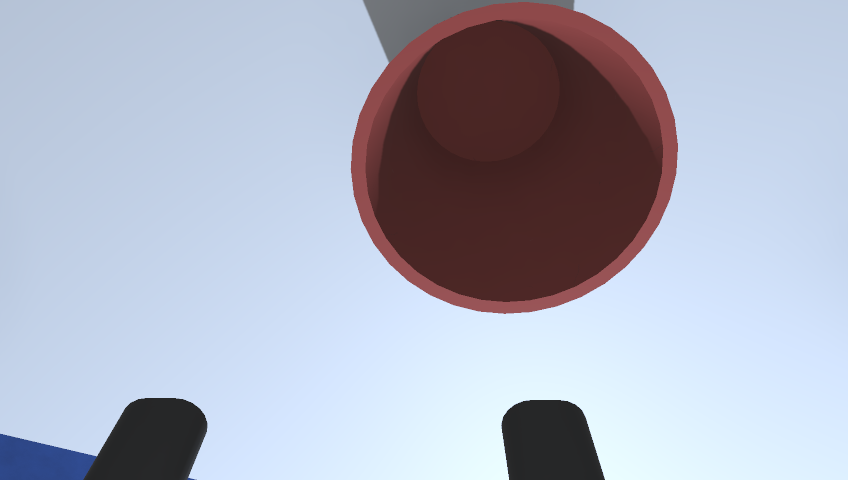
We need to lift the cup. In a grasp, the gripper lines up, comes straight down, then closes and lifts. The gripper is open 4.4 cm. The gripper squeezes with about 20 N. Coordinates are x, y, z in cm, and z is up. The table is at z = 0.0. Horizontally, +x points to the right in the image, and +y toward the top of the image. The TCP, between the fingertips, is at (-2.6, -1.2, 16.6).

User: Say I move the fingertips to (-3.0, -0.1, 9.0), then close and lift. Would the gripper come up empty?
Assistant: Yes.

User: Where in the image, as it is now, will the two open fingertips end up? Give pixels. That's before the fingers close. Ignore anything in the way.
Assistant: (268, 181) and (456, 182)
